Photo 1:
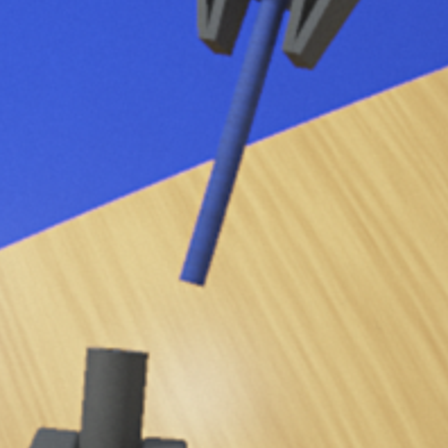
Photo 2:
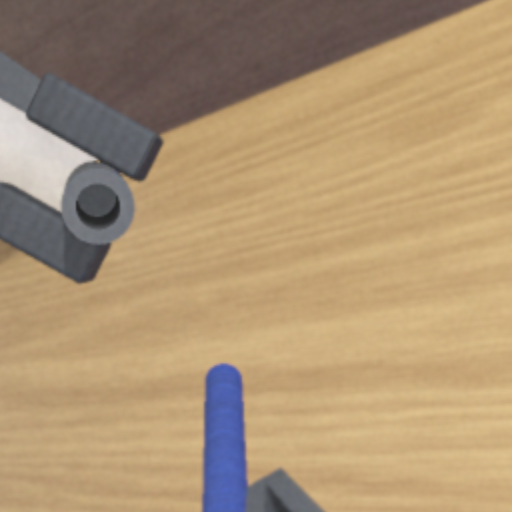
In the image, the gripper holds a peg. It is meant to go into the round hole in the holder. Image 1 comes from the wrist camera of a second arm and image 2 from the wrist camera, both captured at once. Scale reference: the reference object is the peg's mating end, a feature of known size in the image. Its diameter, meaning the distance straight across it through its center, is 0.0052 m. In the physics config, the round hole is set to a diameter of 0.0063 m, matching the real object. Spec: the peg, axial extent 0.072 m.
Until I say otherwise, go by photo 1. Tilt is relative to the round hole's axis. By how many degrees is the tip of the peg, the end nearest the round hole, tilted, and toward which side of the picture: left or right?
12° to the left

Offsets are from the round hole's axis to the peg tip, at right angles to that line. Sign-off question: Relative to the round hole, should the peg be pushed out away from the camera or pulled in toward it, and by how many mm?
In toward the camera, 25.1 mm

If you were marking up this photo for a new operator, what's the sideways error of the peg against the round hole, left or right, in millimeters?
Right, 12.0 mm

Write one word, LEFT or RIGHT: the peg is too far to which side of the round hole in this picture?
RIGHT
